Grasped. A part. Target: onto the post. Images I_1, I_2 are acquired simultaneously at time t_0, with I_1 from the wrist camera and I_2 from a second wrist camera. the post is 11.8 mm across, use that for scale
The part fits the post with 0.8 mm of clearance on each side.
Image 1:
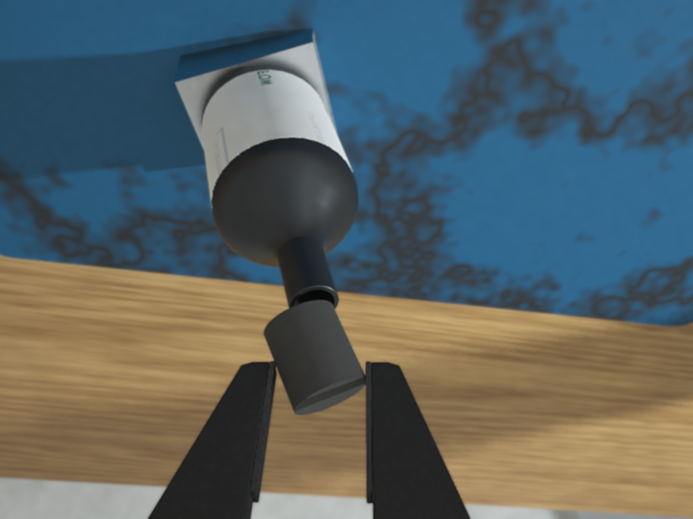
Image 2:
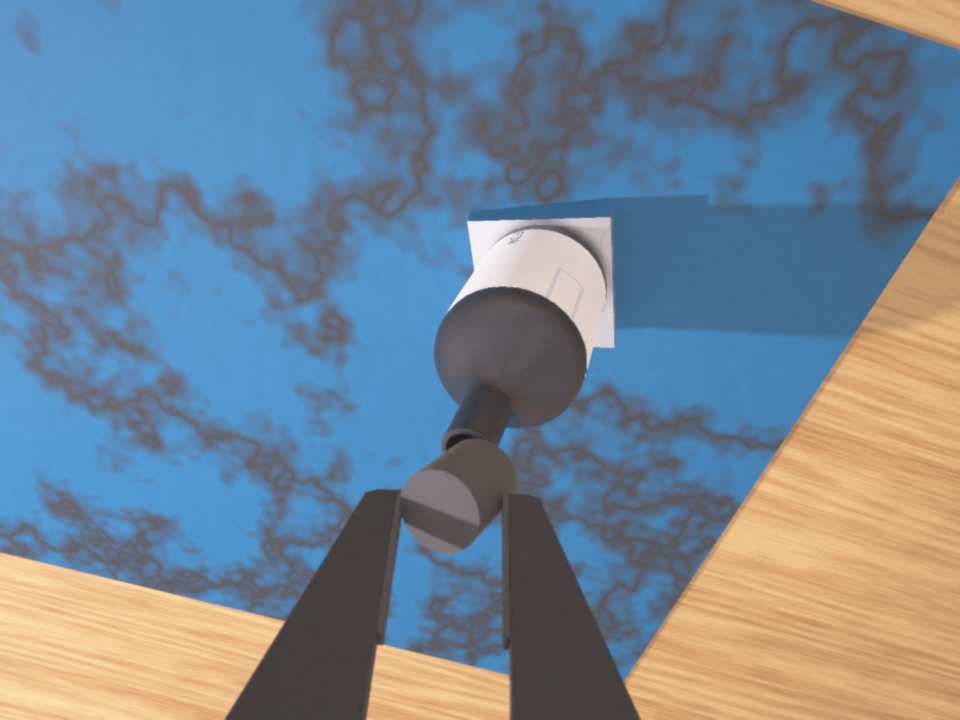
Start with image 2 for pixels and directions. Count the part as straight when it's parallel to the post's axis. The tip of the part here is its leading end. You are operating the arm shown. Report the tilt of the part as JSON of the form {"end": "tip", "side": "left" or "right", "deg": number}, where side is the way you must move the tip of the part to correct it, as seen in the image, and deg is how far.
{"end": "tip", "side": "left", "deg": 15}

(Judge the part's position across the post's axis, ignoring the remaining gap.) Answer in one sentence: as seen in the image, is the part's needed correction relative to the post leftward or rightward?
Its needed correction is leftward.

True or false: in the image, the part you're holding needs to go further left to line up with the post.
True

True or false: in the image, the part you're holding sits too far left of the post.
False

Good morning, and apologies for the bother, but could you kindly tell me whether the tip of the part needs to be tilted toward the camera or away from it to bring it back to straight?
Toward

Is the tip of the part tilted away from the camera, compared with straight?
Yes

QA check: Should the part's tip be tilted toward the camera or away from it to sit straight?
The tip should be tilted 14° toward the camera.
